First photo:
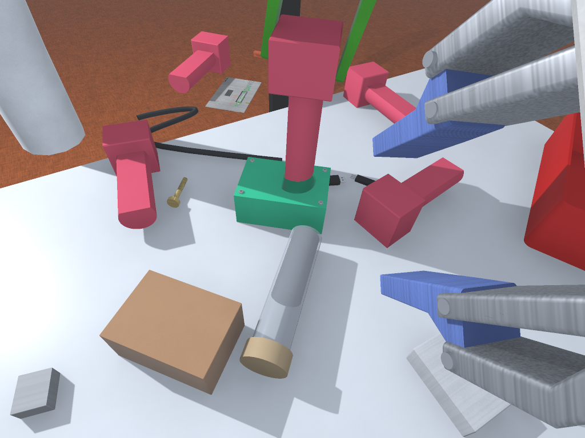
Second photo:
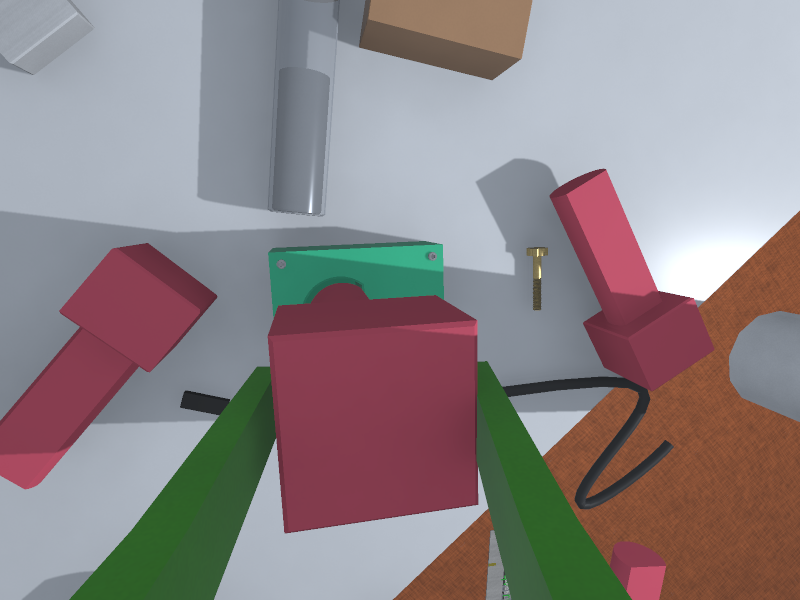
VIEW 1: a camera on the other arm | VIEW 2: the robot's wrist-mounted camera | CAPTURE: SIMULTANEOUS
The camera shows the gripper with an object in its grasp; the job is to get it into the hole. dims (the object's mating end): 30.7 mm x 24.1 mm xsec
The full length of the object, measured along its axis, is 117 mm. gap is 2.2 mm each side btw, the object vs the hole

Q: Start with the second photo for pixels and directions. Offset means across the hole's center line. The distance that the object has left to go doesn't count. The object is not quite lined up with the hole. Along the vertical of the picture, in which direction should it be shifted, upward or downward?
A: Downward

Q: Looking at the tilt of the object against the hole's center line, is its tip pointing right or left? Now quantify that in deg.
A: 0°
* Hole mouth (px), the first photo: (296, 179)
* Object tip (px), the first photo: (296, 169)
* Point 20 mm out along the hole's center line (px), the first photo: (297, 162)
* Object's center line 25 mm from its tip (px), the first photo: (298, 147)
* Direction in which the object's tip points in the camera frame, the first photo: [-0.06, 0.65, 0.75]
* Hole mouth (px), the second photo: (340, 315)
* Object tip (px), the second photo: (342, 316)
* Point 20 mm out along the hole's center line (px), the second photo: (343, 324)
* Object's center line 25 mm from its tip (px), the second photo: (347, 329)
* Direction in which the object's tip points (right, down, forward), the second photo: [-0.19, -0.17, 0.97]
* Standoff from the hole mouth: 13.6 mm
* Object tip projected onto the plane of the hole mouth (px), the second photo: (340, 311)
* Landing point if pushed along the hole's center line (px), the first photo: (295, 181)

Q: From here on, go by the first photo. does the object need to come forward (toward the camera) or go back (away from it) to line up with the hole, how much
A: back, 2.0 mm

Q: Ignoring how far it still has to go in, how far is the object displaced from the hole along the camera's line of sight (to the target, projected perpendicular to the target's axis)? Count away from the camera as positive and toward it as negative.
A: -2.0 mm
